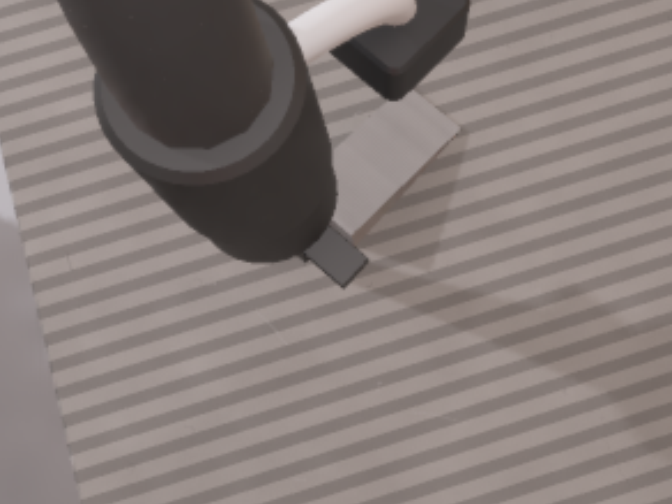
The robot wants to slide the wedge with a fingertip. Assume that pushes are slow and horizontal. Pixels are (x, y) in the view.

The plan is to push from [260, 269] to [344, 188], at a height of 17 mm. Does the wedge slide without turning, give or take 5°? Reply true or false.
true
